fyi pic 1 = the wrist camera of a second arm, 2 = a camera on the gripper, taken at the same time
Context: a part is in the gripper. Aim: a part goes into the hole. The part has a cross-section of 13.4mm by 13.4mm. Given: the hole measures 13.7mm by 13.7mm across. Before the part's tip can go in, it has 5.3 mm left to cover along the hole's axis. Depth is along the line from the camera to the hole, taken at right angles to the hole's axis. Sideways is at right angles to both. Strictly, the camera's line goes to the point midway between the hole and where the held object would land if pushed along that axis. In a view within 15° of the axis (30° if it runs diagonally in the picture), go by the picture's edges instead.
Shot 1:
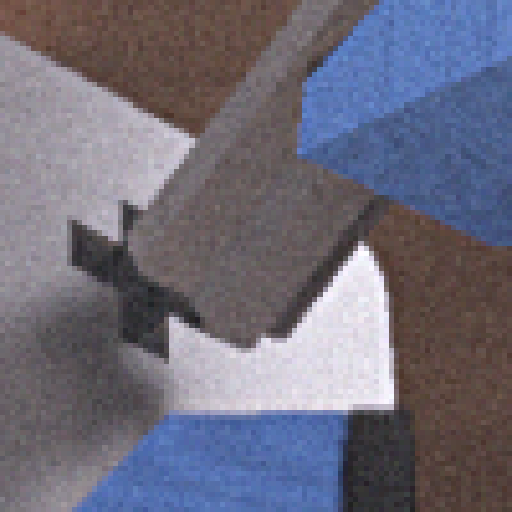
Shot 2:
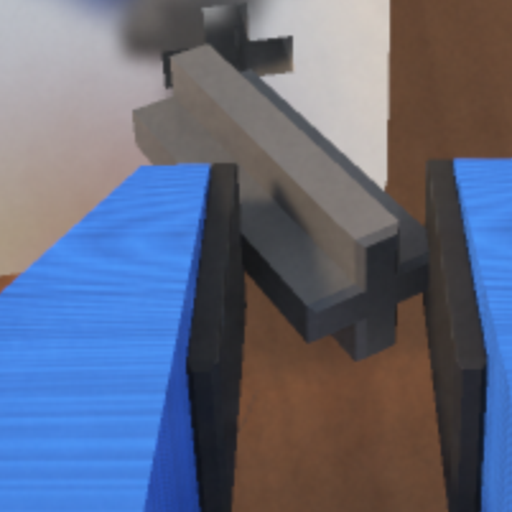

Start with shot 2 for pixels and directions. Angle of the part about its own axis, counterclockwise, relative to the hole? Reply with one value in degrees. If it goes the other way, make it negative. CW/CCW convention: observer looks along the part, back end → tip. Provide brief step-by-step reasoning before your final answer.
Across its tip, its midline runs from (136, 123) to (243, 85)
Matched to the hole, that would run from (136, 123) to (243, 85)
So it's rolled about 0°
So: 0
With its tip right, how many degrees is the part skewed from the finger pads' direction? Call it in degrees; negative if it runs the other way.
-32
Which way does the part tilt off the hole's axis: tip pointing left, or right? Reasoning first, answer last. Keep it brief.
Tip at (191, 103)
30 mm back along its center line: (356, 272)
If it were straight, that would be at (238, 308)
The difference has a component of 123.8 px right
At about 12.09 px/mm, that's 123.8 / 12.09 = 10.2 mm
Its back end leans asin(10.2 / 30) = 20° that way, so its tip points left
So: Left
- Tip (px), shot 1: (201, 295)
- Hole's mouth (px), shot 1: (144, 279)
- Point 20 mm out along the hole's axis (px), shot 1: (321, 129)
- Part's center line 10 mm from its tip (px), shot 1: (283, 188)
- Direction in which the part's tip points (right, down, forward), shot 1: [-0.59, 0.76, 0.28]
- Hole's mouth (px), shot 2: (228, 62)
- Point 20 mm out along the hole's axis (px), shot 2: (261, 177)
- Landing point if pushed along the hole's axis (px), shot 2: (184, 75)
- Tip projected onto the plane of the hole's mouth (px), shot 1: (154, 333)
